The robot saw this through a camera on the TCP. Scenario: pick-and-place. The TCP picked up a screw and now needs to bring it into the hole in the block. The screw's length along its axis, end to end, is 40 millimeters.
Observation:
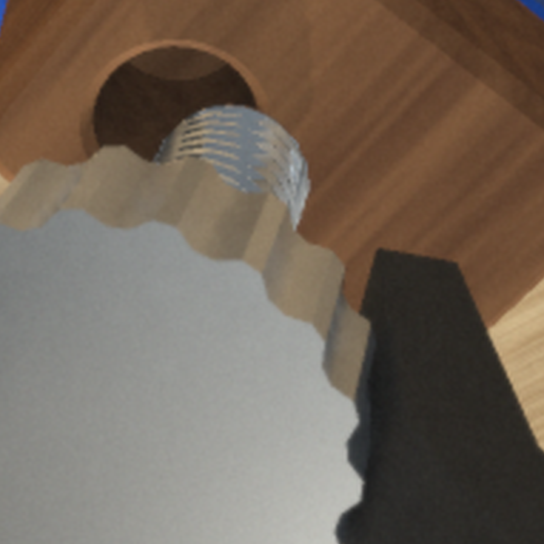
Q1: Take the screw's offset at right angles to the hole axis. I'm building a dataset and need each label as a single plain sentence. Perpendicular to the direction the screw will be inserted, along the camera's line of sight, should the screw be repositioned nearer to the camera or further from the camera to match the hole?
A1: It should be repositioned nearer to the camera.
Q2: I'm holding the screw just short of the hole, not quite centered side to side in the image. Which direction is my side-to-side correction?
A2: Leftward.
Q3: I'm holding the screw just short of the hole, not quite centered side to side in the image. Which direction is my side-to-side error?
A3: Rightward.
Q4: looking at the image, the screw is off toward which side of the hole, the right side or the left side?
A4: the right side
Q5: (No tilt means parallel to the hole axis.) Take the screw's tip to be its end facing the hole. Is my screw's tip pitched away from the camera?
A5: Yes.
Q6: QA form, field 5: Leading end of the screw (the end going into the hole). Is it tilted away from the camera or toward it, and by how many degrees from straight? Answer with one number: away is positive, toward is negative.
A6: 7.0°
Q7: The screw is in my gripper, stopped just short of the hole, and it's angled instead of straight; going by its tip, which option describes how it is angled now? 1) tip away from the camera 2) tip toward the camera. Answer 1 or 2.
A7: 1
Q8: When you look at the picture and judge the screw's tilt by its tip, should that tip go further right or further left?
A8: The tip should go further left.
